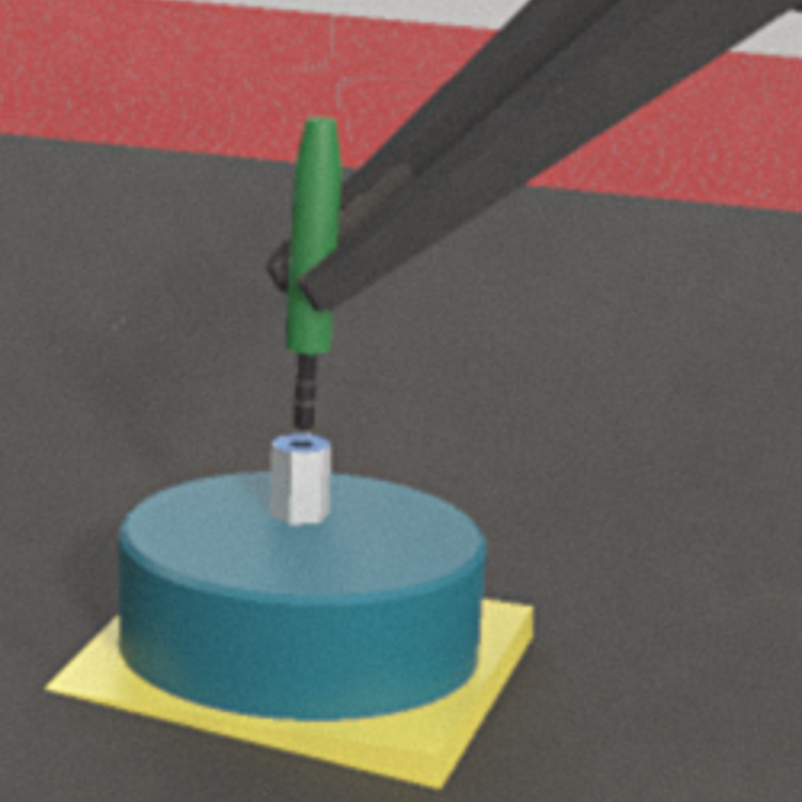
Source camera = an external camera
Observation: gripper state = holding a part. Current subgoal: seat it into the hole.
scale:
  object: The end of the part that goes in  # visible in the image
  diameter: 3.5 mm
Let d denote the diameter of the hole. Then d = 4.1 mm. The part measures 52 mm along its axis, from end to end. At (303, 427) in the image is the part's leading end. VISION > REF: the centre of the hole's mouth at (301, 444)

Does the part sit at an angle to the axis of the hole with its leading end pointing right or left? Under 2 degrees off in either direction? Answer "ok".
ok
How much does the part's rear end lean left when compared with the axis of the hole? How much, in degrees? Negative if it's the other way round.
-1
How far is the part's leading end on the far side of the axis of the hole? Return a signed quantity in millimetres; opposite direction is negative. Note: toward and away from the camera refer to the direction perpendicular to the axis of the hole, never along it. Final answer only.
-0.2
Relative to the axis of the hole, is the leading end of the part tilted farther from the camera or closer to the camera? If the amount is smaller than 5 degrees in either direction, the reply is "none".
none
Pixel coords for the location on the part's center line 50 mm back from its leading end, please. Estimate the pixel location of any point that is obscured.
(320, 132)
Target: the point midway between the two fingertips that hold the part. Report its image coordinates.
(292, 289)
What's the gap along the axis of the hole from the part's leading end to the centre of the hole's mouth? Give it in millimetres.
3.0 mm
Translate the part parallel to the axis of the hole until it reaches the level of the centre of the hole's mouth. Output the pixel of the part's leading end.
(302, 444)
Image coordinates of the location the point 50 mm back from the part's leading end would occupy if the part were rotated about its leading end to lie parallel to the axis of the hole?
(314, 132)
